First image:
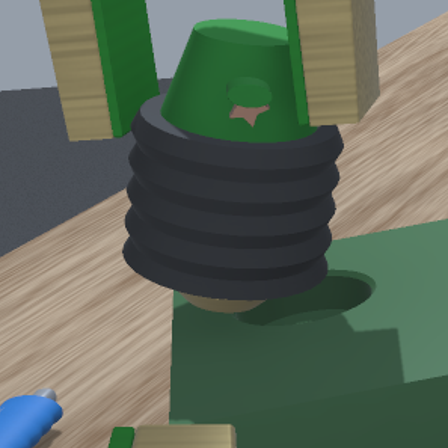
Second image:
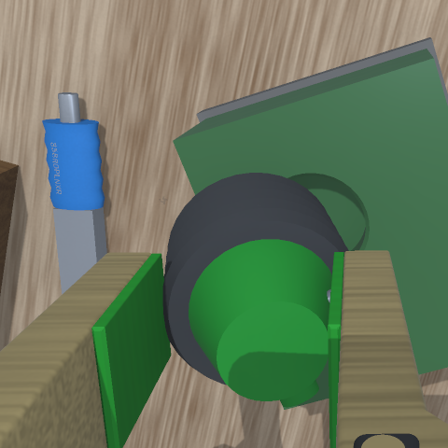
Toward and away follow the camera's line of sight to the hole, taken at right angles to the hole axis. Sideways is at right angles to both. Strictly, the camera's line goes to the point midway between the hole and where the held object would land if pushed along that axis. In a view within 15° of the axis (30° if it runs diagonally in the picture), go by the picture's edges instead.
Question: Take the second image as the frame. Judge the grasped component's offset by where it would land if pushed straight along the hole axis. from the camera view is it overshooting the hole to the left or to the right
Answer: to the left
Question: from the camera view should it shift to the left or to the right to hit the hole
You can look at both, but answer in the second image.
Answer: to the right
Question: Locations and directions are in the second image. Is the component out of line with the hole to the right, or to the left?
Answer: left
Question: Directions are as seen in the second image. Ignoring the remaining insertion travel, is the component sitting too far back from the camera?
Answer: Yes.
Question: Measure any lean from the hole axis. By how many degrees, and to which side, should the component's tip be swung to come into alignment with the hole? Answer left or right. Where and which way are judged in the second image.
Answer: 15 degrees, right
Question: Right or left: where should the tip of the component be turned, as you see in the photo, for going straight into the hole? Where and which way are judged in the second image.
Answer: right
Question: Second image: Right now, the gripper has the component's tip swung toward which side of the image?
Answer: Left
